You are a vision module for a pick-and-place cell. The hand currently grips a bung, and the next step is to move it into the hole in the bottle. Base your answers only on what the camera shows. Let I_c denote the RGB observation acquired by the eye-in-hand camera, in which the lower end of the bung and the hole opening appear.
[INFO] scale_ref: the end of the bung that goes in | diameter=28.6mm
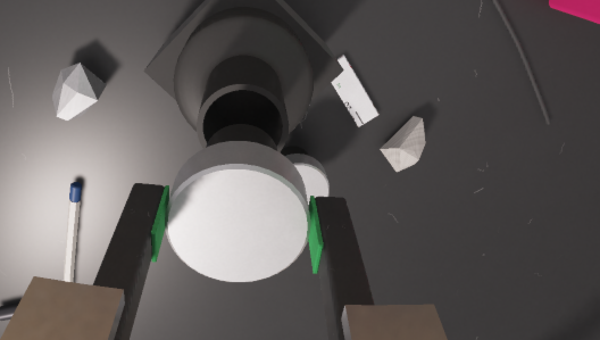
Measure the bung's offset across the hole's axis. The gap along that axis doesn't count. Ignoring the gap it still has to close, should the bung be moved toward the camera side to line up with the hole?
Yes
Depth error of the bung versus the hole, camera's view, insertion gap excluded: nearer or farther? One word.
farther
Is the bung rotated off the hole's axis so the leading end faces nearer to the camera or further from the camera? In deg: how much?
2.3 deg nearer
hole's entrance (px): [242, 128]
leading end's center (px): [241, 157]
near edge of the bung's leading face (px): [241, 124]
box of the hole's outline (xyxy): [203, 90, 282, 163]
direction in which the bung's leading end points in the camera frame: [0.06, -0.37, 0.93]
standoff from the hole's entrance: 12.2 mm
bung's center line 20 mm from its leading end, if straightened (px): [240, 185]
